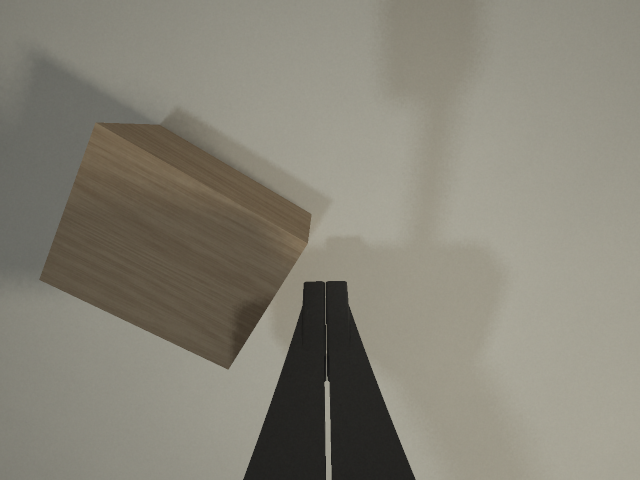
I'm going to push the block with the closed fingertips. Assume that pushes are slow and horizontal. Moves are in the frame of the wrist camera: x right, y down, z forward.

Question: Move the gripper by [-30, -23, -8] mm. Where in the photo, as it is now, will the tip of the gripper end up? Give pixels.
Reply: [242, 236]

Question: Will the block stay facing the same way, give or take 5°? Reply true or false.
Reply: false
